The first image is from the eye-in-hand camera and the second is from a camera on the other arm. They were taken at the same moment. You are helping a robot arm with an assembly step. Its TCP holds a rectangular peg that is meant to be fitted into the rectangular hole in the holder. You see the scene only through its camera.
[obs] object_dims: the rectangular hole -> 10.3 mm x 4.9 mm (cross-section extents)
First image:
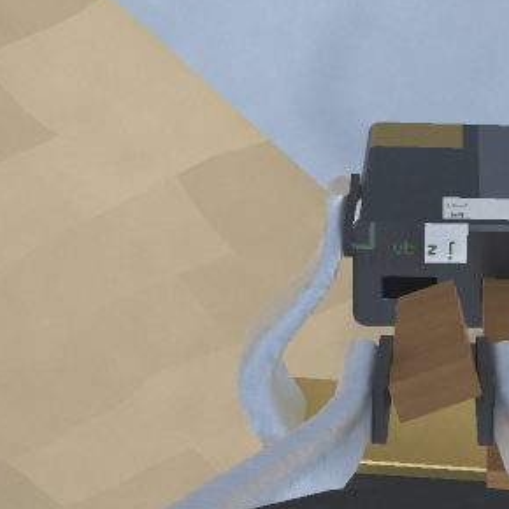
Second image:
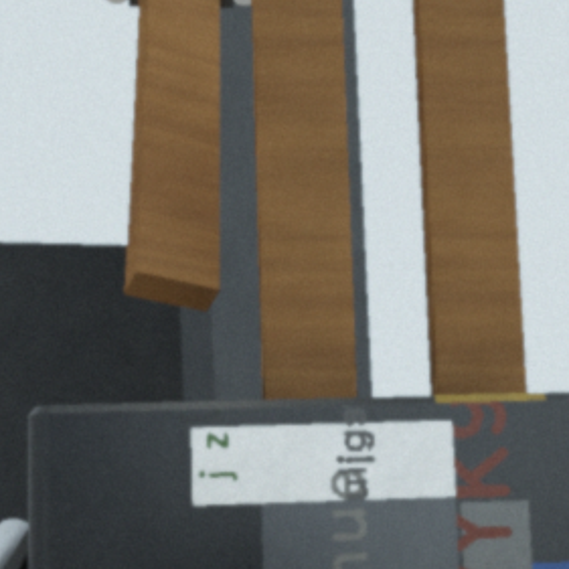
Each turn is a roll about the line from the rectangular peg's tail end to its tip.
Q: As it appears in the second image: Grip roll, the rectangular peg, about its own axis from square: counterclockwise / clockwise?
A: Clockwise
